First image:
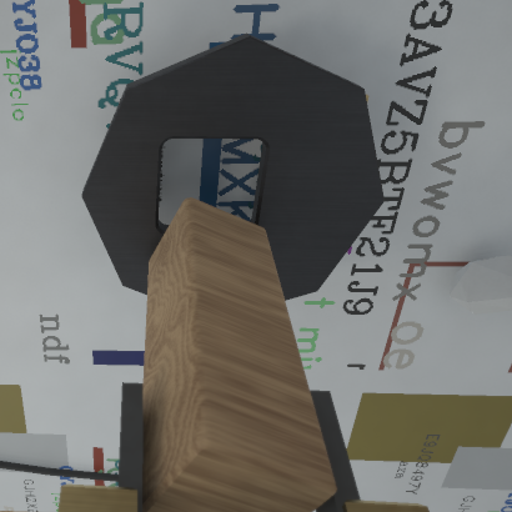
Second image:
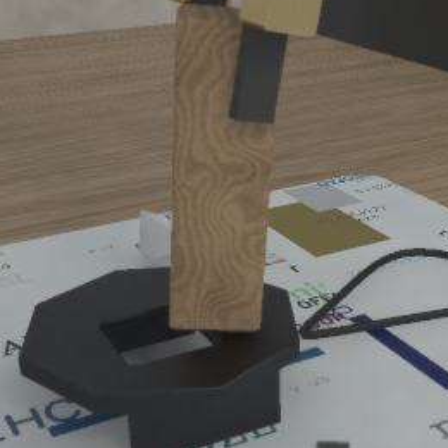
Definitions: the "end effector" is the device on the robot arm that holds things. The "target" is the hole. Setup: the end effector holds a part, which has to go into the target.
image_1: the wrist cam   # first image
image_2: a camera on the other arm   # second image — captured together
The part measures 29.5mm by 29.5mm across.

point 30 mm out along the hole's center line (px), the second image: [152, 247]
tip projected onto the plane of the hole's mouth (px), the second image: [214, 317]
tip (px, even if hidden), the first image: [205, 246]
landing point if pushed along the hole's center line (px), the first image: [204, 243]
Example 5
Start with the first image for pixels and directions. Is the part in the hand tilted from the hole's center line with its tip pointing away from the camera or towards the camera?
towards
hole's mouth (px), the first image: [209, 188]
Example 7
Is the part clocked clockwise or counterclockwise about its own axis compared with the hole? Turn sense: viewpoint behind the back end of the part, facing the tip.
clockwise
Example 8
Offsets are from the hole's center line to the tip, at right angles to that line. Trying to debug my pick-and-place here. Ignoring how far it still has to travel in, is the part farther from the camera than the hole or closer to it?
Farther
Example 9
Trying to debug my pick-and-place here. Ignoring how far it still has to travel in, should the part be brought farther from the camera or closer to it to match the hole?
Closer
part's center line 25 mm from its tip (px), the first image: [209, 290]
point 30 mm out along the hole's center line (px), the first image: [221, 229]
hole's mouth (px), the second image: [160, 331]
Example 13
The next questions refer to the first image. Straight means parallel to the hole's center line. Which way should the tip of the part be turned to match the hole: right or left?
Left
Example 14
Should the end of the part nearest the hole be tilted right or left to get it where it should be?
left
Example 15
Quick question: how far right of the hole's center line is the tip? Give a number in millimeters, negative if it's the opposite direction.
-5.6
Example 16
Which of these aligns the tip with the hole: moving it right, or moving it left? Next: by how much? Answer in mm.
right, 5.6 mm
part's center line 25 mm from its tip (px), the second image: [217, 243]
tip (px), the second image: [213, 311]
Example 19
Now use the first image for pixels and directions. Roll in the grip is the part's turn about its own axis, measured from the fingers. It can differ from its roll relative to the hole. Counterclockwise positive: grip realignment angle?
+23°
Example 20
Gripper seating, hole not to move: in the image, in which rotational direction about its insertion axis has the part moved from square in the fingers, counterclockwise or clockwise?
Clockwise
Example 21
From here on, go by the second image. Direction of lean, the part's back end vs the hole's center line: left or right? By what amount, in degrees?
right, 5°
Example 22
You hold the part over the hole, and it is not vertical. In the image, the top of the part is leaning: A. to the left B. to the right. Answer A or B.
B
